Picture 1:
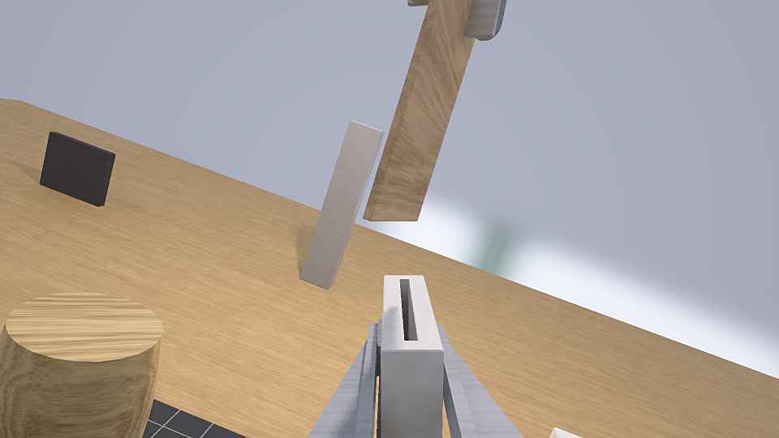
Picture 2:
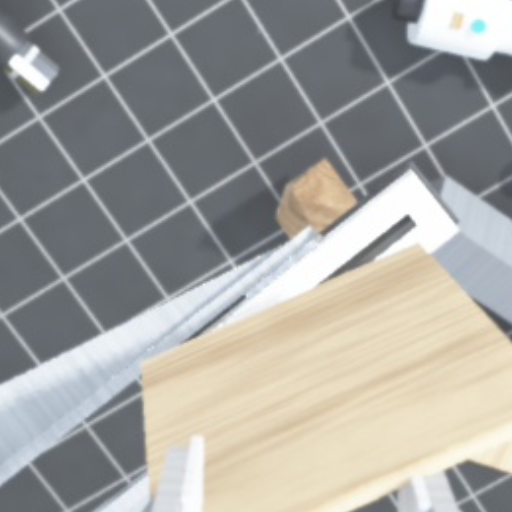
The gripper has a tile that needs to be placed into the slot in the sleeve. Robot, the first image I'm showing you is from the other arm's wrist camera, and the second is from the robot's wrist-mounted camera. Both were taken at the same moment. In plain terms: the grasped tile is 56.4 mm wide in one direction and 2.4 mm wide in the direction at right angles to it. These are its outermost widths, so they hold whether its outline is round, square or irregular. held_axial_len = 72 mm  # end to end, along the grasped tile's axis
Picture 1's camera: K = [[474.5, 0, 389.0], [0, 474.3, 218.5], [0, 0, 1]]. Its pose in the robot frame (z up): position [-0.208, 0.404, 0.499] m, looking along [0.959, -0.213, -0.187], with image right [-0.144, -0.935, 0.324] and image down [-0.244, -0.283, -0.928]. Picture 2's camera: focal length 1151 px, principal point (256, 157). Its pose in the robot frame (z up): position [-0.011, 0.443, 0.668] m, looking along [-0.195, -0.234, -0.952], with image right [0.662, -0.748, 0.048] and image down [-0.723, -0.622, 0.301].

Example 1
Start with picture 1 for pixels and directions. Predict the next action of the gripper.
Tilt the tile's rear end 17° left and 4° to the near side, pivoting on its leading end. Twist it 16° counterclockwise, as seen from its rear end. Shift the tile 3.8 mm right. Then guide it straight in.
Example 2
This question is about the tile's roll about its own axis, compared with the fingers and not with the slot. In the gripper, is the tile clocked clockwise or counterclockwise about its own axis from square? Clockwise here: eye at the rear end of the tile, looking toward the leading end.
Counterclockwise
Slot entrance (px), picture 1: (407, 303)
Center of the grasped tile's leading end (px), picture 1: (394, 220)
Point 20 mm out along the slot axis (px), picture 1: (407, 240)
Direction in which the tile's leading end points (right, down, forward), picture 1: [-0.30, 0.95, 0.07]
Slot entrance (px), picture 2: (304, 303)
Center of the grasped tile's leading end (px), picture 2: (282, 306)
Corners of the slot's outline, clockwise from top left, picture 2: (193, 379), (407, 213), (417, 226), (203, 392)
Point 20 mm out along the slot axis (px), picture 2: (296, 318)
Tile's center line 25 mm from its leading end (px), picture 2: (304, 357)
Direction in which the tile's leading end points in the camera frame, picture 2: [-0.12, -0.21, 0.97]
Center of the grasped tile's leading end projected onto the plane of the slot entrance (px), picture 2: (294, 288)
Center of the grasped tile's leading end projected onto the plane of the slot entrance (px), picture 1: (394, 303)
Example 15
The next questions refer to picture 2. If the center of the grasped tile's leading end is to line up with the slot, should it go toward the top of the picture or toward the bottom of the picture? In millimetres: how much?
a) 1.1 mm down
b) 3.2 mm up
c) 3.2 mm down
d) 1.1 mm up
c
